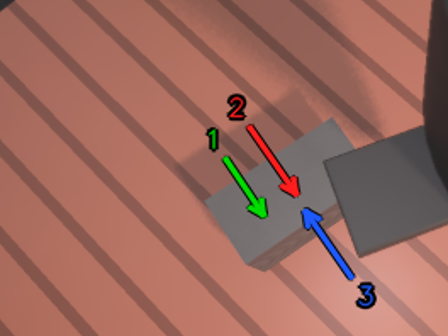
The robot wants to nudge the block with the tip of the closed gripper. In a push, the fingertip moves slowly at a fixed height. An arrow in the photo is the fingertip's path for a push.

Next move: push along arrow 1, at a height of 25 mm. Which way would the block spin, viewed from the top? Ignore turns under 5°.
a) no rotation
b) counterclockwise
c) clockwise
b

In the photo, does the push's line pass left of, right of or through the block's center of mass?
Left of it

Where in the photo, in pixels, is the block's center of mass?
(297, 197)

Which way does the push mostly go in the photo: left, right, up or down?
down

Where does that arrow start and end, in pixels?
From (225, 159) to (263, 215)
